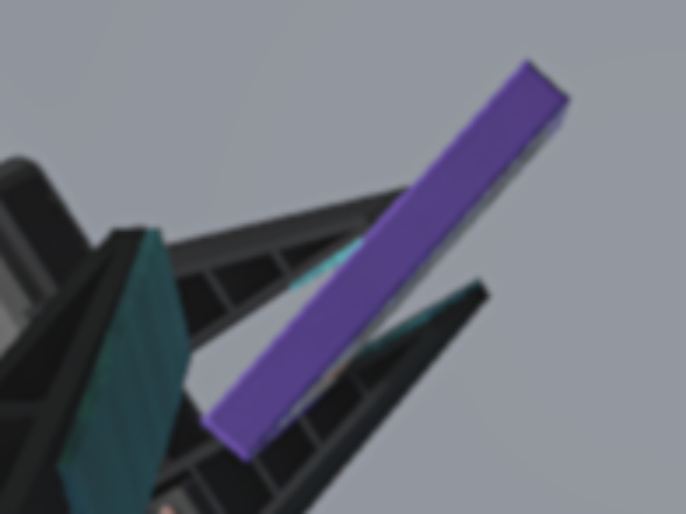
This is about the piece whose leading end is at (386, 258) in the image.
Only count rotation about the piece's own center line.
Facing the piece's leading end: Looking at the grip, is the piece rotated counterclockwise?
Yes
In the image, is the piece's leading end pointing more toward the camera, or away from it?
Toward
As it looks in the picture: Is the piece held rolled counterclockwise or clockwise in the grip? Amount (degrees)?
Counterclockwise, 16°
